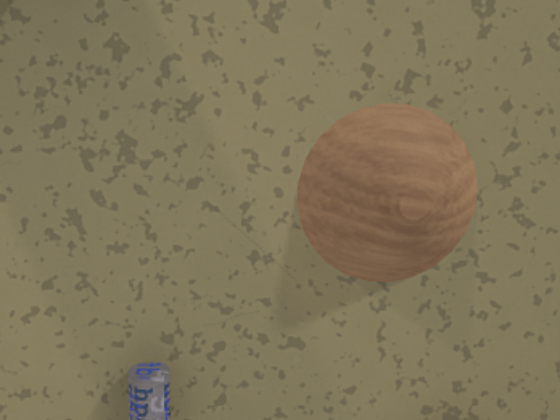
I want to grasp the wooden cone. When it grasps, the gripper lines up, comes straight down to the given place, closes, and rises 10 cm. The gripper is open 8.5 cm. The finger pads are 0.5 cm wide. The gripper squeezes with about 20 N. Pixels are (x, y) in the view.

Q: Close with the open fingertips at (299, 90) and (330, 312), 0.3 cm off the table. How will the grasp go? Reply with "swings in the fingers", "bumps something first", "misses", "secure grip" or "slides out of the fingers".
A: slides out of the fingers
